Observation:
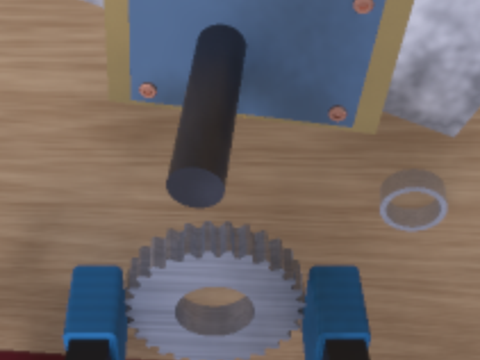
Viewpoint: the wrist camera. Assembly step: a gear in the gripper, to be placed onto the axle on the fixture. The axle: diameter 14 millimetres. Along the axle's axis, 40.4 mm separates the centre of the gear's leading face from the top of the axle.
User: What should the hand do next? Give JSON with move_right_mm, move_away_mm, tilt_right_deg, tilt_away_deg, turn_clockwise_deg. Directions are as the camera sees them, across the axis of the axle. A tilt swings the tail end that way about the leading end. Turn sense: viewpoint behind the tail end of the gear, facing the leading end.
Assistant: {"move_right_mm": -7.0, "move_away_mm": 20.0, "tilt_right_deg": -7, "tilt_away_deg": 5, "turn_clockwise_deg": 0}
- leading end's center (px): [214, 281]
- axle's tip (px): [195, 188]
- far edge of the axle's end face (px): [192, 207]
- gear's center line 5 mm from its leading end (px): [214, 303]
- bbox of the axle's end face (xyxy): [166, 167, 224, 208]
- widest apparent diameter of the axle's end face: 59 px
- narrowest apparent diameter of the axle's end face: 40 px
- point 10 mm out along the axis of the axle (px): [189, 220]
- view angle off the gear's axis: 50°
